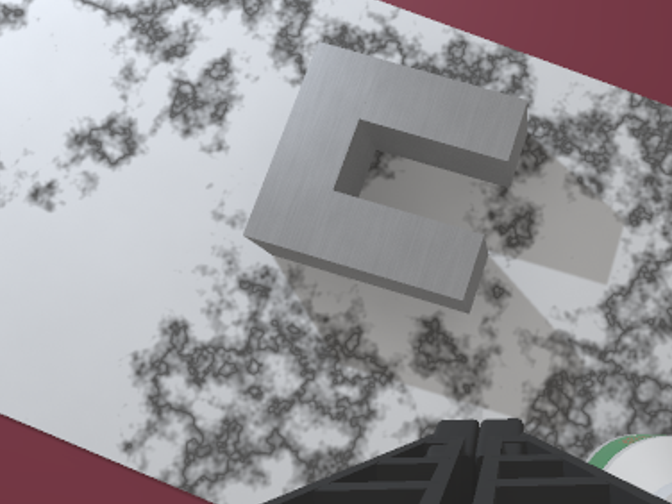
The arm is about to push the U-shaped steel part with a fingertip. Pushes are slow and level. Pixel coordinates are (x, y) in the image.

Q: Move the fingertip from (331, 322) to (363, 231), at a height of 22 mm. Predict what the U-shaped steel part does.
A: It slides along with almost no turn.
